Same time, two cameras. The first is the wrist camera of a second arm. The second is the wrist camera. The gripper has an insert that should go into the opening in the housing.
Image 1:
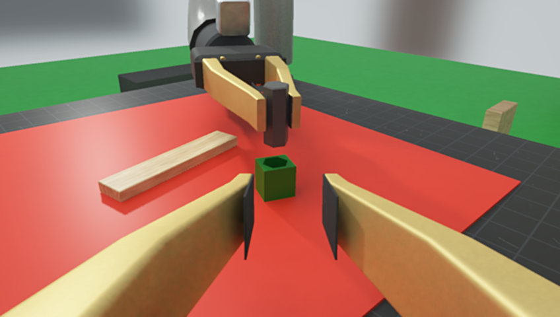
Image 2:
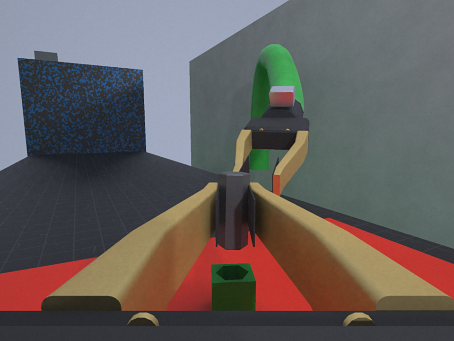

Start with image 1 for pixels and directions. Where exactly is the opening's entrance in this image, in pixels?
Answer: (275, 162)
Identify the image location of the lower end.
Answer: (275, 142)
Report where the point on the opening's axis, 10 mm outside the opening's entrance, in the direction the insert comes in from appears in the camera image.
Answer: (275, 150)
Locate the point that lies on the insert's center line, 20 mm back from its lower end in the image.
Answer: (276, 116)
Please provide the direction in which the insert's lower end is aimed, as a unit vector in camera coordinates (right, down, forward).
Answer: [-0.01, 0.88, 0.48]
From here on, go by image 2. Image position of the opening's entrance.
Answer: (232, 272)
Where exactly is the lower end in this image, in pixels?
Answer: (232, 245)
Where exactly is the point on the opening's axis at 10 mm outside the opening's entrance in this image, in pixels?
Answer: (232, 256)
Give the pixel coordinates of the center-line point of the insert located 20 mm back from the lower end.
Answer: (233, 212)
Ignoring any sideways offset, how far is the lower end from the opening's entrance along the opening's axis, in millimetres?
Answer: 16 mm
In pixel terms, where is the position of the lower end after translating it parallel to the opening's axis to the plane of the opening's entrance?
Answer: (232, 271)
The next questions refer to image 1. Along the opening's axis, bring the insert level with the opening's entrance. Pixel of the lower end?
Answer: (275, 163)
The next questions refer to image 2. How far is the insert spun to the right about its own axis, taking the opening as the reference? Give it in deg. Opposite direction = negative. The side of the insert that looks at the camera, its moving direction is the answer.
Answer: -4
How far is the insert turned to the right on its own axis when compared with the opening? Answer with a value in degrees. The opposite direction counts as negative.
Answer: -4
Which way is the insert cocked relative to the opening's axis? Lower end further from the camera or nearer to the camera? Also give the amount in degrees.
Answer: 3° nearer
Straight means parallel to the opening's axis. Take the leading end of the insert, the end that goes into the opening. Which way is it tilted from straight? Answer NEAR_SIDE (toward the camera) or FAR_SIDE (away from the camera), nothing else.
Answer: NEAR_SIDE
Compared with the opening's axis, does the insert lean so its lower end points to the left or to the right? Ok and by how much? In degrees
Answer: 1° left
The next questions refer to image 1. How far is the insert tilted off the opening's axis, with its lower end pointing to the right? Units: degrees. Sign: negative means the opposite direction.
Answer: 1
